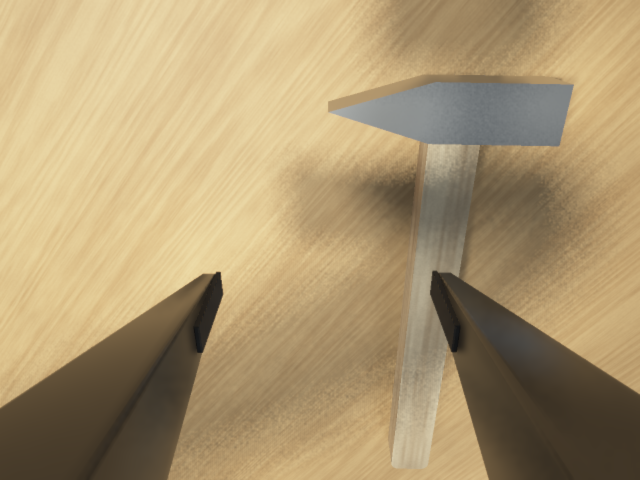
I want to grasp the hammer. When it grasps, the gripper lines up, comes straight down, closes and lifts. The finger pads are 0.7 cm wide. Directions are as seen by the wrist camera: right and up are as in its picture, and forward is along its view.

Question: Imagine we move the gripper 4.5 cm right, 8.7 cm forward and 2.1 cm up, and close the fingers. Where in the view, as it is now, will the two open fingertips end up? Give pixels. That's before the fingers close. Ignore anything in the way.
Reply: (367, 216) and (489, 215)

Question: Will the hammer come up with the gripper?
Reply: Yes
